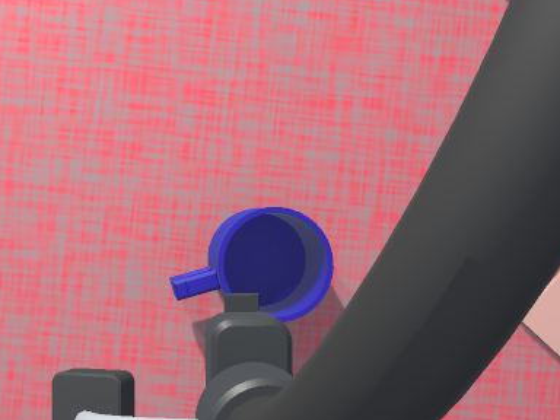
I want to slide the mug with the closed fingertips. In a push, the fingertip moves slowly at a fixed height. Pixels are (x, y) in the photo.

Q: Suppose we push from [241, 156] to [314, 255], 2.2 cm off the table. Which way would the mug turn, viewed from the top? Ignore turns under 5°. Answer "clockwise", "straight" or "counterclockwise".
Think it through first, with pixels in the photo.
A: In the photo, it goes mostly down.
The center of mass is at [256, 264].
The push's line passes right of the center of mass.
Pushing down, right of the center of mass, turns it clockwise.
Answer: clockwise
